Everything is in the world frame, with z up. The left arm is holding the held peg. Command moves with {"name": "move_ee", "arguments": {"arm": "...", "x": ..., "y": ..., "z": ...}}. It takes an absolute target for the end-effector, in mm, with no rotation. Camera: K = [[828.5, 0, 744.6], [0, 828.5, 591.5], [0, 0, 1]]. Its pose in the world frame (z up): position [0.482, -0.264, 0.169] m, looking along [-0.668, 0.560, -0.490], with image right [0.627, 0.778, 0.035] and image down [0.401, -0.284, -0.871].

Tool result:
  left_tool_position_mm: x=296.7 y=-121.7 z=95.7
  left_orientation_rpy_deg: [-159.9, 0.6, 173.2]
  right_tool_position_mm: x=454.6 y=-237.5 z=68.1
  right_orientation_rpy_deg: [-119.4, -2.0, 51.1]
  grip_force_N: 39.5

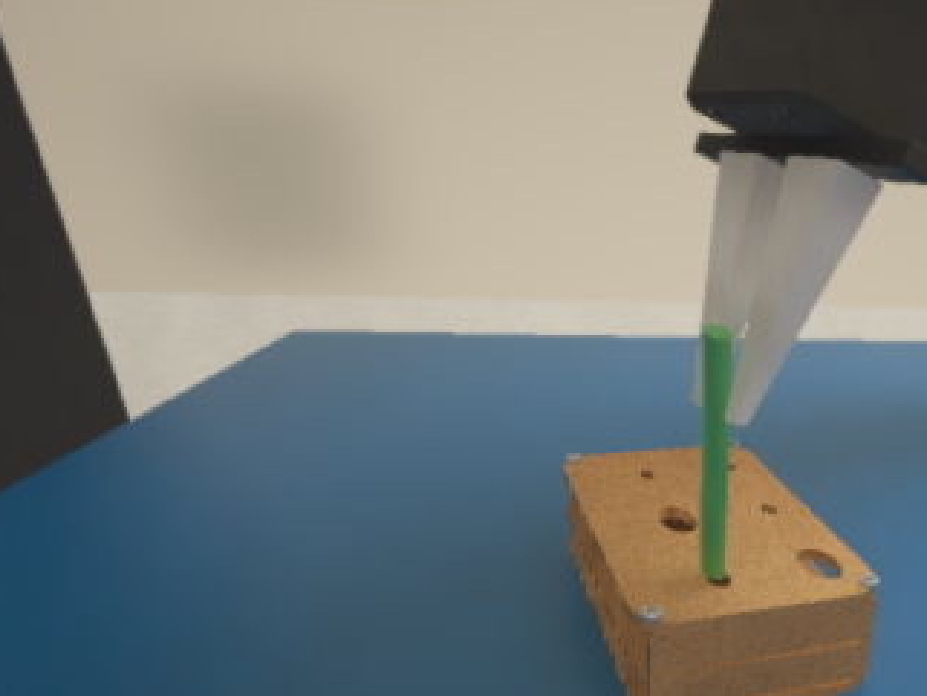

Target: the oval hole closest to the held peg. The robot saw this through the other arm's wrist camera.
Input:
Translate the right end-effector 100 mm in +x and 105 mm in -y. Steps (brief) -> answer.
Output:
Now at x=454.6 y=-237.5 z=68.1
Move by x=100.0 y=-105.0 z=0.0
x: 454.6 + 100.0 = 554.6
y: -237.5 - 105.0 = -342.5
z: 68.1 + 0.0 = 68.1
So: {"name": "move_ee", "arguments": {"arm": "right", "x": 554.6, "y": -342.5, "z": 68.1}}
